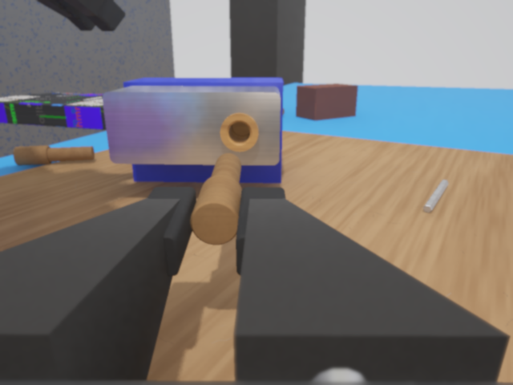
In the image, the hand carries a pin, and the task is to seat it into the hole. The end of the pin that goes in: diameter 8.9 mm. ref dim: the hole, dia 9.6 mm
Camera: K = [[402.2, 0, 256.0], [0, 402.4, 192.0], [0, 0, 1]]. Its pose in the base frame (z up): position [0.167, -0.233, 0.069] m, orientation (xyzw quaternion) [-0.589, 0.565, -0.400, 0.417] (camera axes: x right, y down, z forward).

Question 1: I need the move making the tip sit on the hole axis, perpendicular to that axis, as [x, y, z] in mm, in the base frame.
[0.0, -0.3, 3.2]
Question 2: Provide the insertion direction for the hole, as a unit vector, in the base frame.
[1.00, 0.00, 0.00]
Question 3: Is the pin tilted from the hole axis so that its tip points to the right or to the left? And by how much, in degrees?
left, 2°
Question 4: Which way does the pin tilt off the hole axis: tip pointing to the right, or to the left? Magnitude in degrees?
left, 2°
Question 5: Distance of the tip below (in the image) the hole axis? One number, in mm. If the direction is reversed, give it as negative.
3.2
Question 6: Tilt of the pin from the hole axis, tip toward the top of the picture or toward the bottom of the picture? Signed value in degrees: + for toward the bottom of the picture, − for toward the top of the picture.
-2
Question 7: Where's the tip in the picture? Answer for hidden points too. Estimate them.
(228, 165)
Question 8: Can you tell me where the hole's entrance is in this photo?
(239, 133)
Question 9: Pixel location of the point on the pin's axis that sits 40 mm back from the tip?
(217, 214)
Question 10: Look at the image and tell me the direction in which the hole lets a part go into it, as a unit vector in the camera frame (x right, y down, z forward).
[0.04, -0.33, 0.94]
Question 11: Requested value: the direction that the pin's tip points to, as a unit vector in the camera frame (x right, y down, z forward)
[0.01, -0.37, 0.93]
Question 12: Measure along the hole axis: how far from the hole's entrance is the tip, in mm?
Unclear when looking along the axis: probably 32 to 51 mm. A side view would help.
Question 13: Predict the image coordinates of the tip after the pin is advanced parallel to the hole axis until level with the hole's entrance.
(238, 140)
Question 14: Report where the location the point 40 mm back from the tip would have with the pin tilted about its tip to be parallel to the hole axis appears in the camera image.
(211, 208)
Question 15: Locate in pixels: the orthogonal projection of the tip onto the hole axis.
(229, 156)
